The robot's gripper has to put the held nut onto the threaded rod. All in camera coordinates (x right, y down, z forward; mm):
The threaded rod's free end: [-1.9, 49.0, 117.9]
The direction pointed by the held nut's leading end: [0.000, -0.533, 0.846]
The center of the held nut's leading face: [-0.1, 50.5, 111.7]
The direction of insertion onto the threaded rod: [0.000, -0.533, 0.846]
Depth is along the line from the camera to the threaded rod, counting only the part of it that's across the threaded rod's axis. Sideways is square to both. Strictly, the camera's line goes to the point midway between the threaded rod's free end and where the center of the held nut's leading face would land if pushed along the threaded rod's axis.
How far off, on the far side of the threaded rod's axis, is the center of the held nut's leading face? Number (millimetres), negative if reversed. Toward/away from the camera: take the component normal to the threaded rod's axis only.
-2.0
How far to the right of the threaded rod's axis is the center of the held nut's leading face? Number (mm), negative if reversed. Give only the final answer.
1.8
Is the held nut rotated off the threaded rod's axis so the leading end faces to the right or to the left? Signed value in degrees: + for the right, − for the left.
0
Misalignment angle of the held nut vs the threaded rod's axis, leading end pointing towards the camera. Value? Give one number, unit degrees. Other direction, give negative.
0
